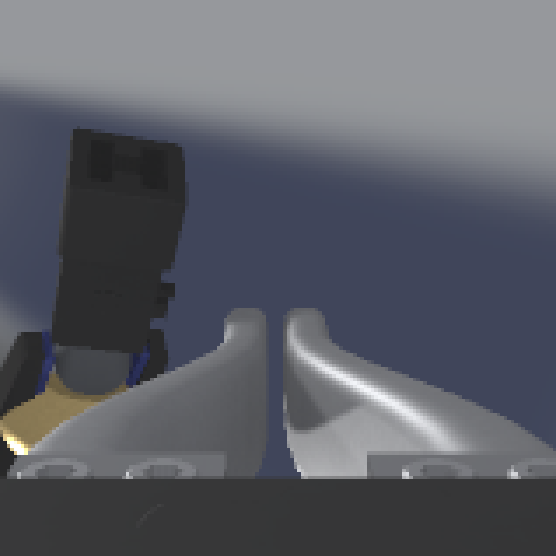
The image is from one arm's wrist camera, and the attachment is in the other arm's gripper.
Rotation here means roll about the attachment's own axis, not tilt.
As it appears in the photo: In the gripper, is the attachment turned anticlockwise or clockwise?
Clockwise
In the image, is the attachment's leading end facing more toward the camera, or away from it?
Toward
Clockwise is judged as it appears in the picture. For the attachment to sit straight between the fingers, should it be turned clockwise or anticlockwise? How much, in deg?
Anticlockwise, 13°
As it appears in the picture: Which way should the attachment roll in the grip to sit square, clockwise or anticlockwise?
Anticlockwise
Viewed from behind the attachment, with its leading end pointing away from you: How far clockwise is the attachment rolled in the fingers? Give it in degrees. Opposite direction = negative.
-13
